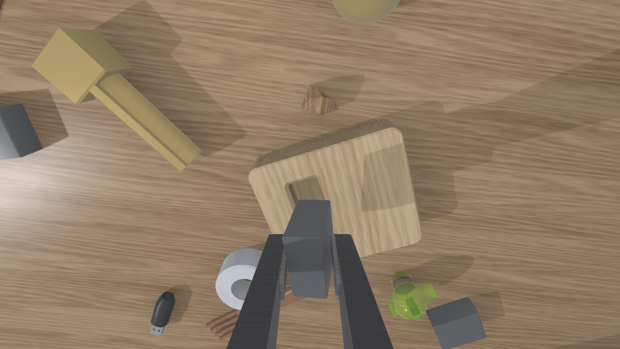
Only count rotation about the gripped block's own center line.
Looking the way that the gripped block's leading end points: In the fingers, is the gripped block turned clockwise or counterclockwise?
Counterclockwise
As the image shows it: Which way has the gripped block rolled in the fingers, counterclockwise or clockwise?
Counterclockwise
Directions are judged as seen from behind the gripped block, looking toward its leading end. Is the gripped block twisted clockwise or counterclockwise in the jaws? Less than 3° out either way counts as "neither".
Counterclockwise
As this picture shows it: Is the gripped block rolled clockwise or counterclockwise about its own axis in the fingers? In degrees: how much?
Counterclockwise, 6°
